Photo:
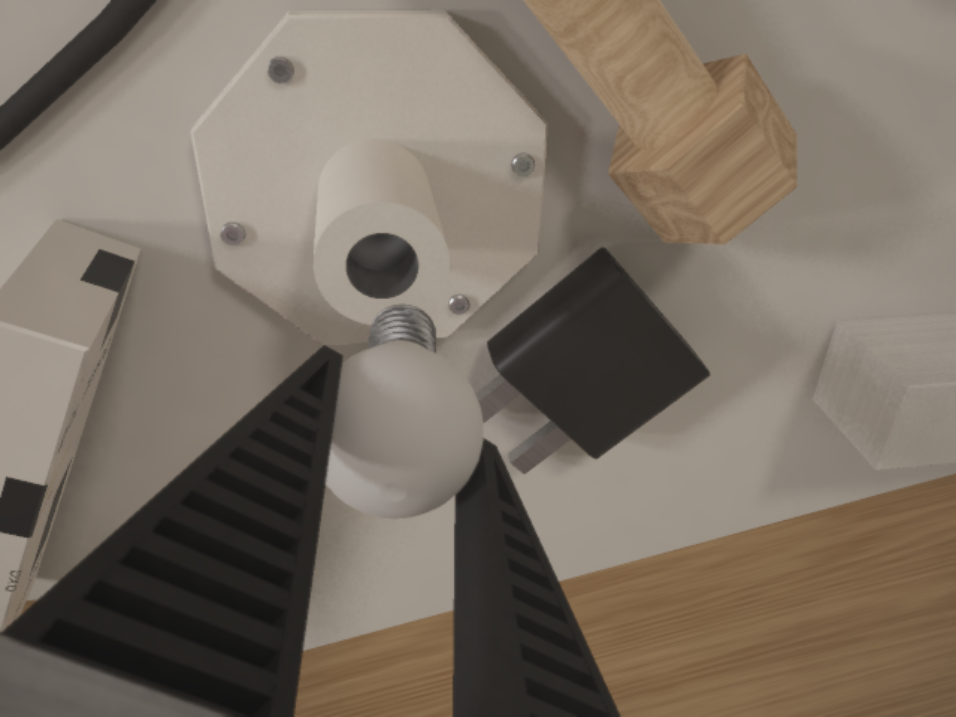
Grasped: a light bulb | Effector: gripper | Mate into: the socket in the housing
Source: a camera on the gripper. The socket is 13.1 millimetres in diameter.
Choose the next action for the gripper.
Swing the light bulb's tail end 6° to the right and 3° nearer to the camera, pivoting on its leading end. Move the light bulb 2.2 mm to the left and 9.9 mm nearer to the camera. Then slide it straight in.
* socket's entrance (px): (382, 266)
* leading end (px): (403, 330)
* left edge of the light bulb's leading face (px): (371, 332)
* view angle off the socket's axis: 26°
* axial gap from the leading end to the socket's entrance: 6.5 mm
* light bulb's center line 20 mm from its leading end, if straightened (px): (412, 394)
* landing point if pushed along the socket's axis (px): (400, 313)
